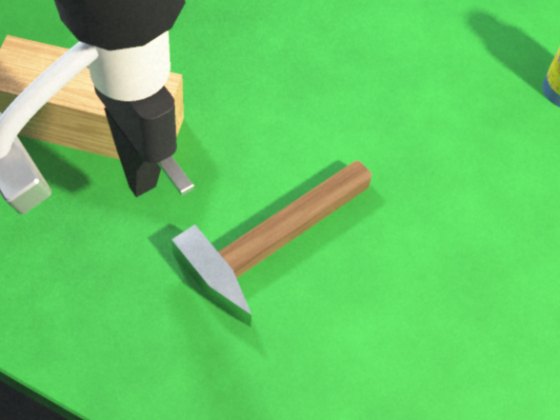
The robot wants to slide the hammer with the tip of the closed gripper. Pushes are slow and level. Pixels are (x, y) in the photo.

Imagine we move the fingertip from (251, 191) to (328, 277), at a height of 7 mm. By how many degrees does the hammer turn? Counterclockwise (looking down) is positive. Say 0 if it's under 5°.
-50
